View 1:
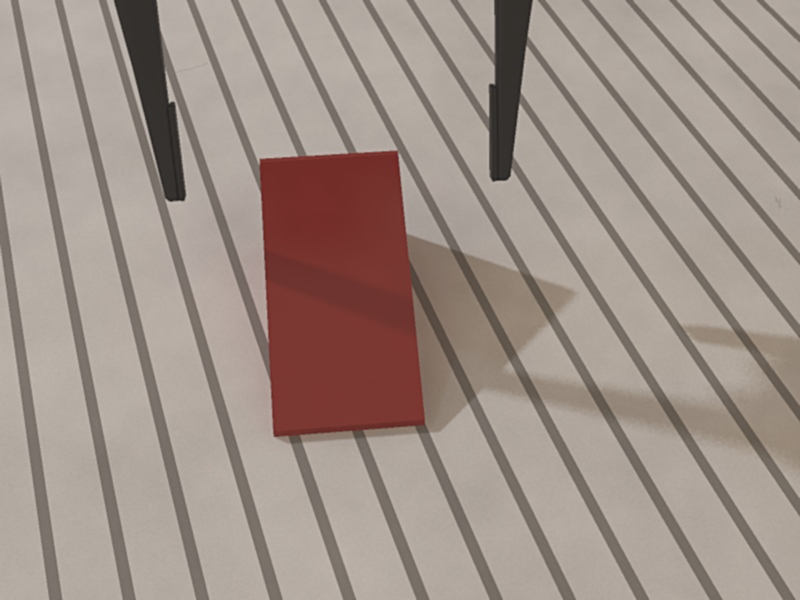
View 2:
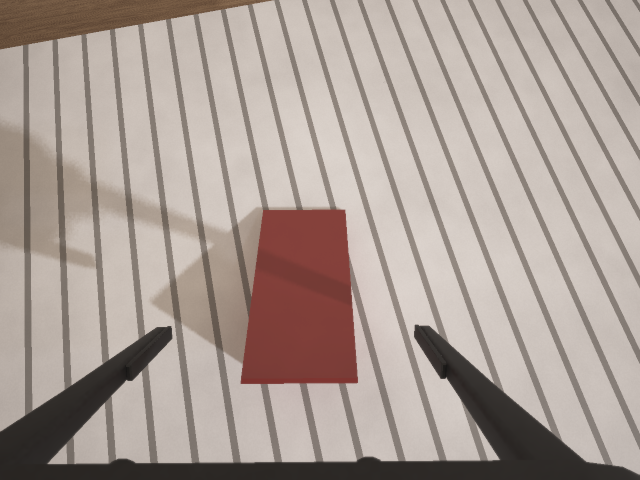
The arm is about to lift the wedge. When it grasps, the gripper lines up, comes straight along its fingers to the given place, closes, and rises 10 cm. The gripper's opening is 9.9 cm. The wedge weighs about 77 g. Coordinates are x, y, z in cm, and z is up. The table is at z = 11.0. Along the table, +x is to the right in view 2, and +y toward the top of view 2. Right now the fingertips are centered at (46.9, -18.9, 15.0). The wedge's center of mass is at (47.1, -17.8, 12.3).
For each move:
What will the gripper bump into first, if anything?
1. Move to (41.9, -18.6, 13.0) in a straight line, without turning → The wedge
